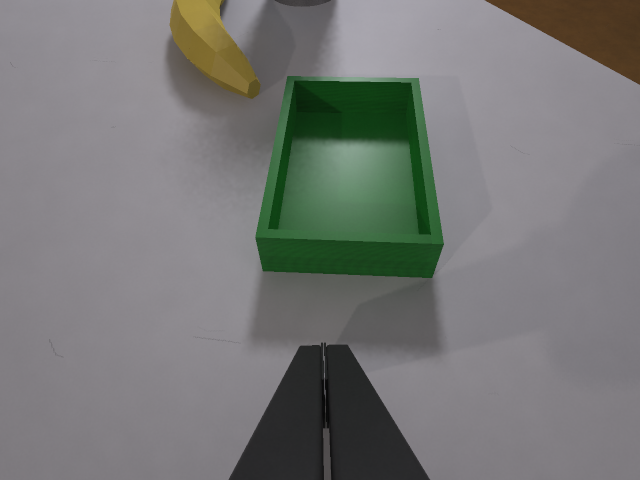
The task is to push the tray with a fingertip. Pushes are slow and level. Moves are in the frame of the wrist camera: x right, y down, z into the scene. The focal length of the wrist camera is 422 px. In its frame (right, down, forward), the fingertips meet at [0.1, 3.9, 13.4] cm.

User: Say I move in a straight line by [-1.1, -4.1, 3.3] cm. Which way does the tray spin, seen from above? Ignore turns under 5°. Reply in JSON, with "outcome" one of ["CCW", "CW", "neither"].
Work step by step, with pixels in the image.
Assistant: The push goes from [324, 363] to [294, 235].
In the image, it goes mostly up.
The center of mass is at [349, 169].
The push's line passes left of the center of mass.
Pushing up, left of the center of mass, turns it clockwise.
Answer: {"outcome": "CW"}
